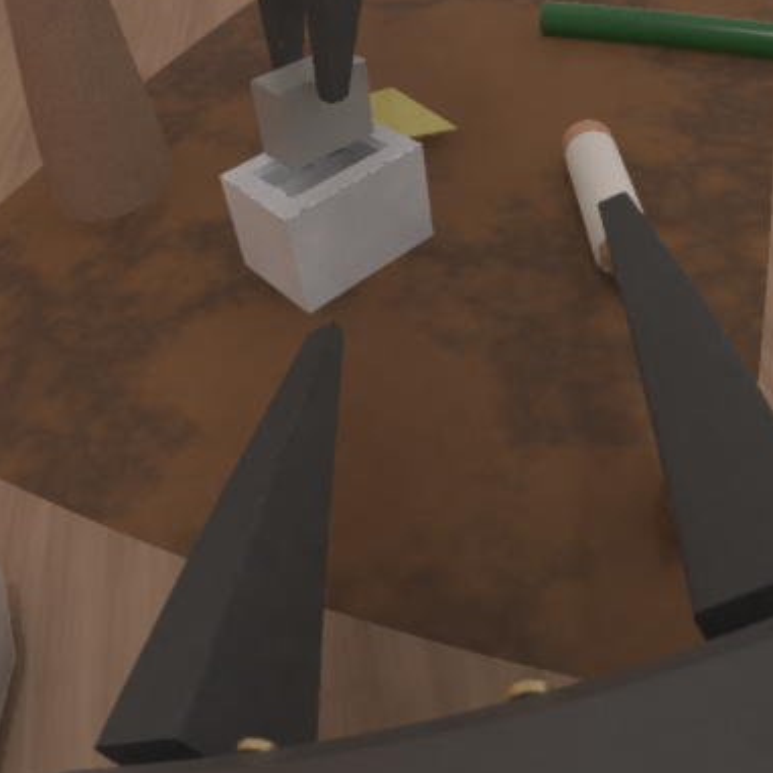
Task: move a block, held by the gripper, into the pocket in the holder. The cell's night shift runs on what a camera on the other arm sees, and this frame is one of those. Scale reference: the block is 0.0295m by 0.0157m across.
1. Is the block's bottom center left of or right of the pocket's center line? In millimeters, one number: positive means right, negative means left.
1
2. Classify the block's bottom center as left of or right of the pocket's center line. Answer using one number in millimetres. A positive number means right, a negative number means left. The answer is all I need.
1
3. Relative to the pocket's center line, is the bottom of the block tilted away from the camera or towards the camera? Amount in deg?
towards, 1°
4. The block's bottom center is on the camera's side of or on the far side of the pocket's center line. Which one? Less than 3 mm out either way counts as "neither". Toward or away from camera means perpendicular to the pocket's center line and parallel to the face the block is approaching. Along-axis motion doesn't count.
far side
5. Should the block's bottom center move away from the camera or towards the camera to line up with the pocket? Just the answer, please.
towards
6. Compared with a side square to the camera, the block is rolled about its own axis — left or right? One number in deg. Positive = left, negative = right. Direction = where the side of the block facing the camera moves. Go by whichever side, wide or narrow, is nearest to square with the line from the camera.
-31
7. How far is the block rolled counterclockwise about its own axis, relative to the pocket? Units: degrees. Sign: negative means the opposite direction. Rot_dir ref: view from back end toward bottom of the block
0
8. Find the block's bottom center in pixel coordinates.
(319, 144)
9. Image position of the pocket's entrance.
(319, 158)
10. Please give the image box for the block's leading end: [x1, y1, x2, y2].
[267, 120, 371, 171]
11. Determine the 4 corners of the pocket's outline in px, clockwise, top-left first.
(259, 172), (343, 127), (380, 145), (293, 193)
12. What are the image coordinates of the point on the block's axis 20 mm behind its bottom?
(310, 84)
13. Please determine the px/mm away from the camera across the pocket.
1.7
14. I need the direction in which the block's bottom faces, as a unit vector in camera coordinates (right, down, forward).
[0.05, 0.80, 0.59]
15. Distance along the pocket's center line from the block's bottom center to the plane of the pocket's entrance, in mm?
2 mm
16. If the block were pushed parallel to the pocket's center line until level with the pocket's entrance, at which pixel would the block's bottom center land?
(320, 150)
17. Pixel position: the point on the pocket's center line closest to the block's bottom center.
(318, 152)
